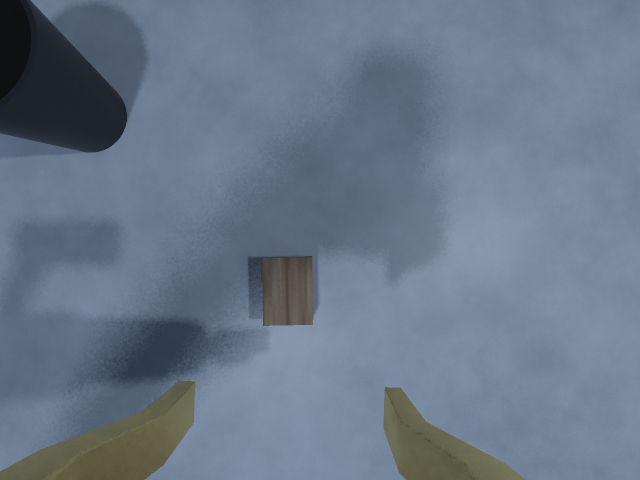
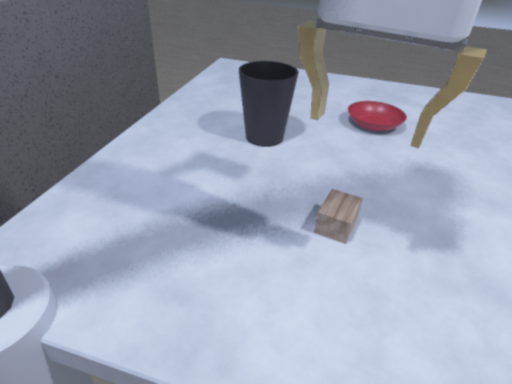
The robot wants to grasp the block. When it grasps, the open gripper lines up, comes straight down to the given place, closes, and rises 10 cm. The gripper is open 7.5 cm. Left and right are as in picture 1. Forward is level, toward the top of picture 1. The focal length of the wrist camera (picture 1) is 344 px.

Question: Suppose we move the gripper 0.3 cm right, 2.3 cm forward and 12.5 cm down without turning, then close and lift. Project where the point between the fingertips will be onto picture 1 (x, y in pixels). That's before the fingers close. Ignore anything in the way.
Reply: [307, 298]

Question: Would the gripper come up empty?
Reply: No
